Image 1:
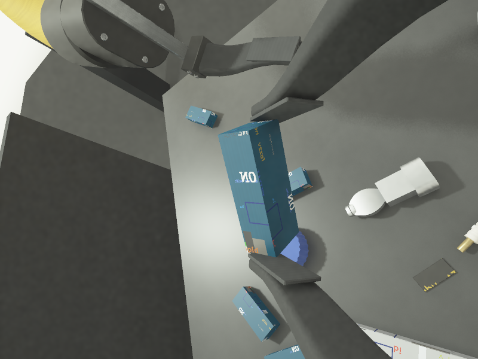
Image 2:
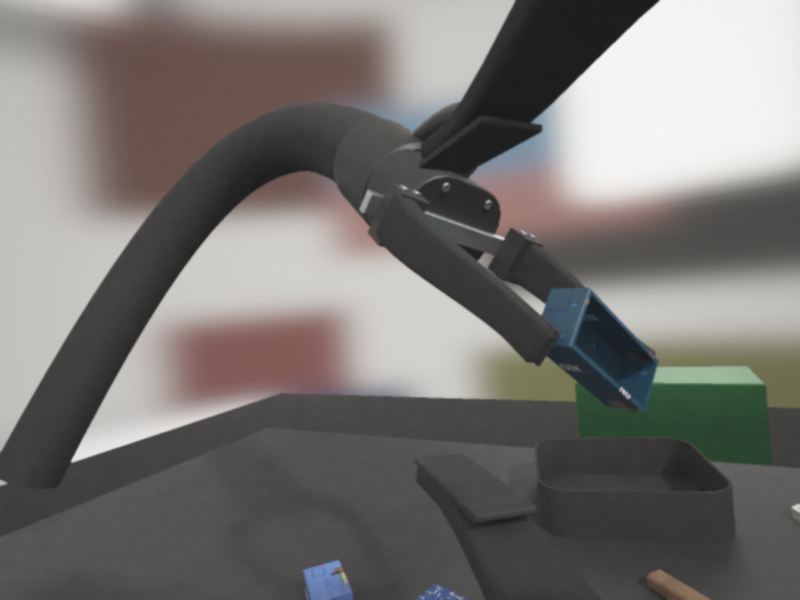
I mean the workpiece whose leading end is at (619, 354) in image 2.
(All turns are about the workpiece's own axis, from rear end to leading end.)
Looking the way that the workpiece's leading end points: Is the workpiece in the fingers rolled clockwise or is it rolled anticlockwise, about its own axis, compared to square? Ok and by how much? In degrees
Anticlockwise, 21.2 deg
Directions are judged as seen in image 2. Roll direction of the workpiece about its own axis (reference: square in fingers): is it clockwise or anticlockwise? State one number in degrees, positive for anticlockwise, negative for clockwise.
-21.2
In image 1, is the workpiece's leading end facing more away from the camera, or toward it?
Away
